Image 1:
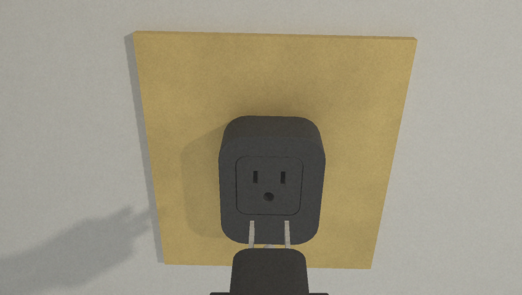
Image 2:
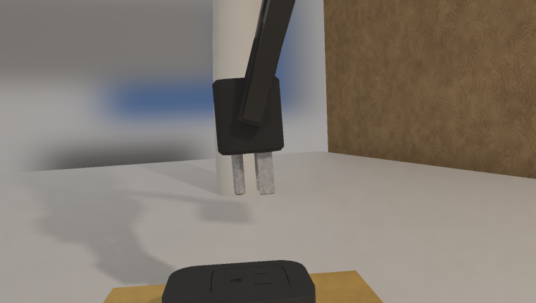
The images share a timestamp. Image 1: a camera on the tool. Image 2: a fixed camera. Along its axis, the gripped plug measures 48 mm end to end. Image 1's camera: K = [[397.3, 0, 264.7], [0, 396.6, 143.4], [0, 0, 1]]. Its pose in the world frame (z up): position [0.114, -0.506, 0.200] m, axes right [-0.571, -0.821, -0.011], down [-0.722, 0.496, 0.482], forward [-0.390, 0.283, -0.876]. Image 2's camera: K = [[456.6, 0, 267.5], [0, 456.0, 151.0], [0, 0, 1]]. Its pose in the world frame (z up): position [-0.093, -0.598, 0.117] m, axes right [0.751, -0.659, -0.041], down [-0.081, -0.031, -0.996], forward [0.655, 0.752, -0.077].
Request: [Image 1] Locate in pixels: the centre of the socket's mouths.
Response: [268, 187]

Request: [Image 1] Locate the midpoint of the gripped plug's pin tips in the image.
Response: [269, 236]

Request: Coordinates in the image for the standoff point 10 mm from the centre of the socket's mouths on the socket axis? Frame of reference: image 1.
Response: [268, 200]

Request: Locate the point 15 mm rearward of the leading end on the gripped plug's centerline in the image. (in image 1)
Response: [269, 267]

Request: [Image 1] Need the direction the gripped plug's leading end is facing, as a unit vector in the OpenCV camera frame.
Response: [0.01, -0.51, 0.86]

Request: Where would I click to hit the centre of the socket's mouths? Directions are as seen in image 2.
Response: [249, 278]

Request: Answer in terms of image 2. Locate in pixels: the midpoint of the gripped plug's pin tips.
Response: [253, 192]

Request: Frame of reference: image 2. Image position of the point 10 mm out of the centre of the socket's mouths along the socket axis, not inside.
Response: [248, 256]

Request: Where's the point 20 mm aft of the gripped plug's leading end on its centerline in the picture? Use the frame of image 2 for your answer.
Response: [250, 146]

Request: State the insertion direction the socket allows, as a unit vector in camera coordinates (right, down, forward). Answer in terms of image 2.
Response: [0.04, 1.00, 0.08]

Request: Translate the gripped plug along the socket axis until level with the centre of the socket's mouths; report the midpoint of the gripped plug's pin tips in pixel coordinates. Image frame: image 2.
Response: [257, 278]

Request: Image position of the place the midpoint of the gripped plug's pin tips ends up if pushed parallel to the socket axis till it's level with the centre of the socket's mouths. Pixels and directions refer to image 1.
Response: [269, 180]

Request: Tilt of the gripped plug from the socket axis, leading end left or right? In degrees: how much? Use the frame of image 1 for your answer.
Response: 0°

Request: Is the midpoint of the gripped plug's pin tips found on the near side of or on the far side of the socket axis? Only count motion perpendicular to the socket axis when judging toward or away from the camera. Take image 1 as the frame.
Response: Near side

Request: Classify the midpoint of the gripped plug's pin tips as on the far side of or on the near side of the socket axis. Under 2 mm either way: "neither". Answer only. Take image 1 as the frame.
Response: Near side

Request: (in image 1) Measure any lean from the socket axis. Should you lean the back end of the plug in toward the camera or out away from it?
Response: toward

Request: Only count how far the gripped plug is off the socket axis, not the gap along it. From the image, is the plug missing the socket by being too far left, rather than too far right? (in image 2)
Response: No

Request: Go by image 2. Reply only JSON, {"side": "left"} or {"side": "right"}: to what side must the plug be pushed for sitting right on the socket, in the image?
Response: {"side": "left"}
